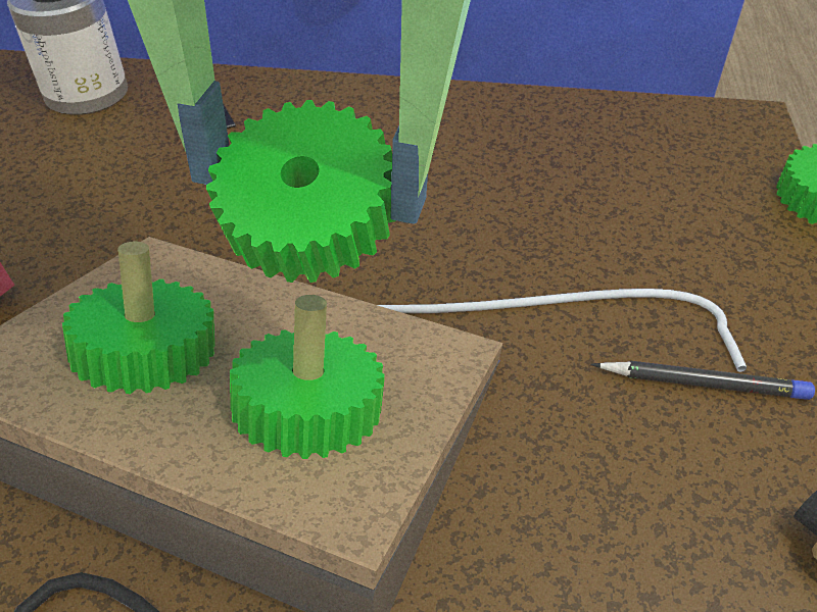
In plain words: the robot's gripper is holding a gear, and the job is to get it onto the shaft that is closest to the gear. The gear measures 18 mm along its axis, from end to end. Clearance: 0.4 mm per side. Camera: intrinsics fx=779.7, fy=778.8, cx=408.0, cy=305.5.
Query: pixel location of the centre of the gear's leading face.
x=310, y=205
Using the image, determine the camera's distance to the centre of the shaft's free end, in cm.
28.8 cm
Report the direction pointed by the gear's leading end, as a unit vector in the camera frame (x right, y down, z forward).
[0.08, 0.47, 0.88]
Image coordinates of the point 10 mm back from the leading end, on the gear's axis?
x=304, y=187
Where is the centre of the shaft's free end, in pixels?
x=311, y=302
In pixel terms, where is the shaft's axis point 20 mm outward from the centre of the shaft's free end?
x=312, y=254
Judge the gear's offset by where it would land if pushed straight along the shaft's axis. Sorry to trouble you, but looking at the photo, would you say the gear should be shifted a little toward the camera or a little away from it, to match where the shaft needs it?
away
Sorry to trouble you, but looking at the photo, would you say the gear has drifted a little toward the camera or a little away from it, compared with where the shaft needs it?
toward
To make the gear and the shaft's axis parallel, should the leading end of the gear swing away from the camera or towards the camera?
Towards
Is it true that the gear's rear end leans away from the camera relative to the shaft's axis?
No
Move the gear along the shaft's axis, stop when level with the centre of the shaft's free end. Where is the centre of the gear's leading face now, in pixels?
x=306, y=308
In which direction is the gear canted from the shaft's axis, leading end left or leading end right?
Right
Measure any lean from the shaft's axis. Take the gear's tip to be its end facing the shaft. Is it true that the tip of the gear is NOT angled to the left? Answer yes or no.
yes
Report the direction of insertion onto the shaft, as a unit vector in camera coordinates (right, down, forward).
[-0.10, 0.85, 0.52]
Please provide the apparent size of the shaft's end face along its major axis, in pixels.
32
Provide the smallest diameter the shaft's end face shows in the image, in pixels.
17
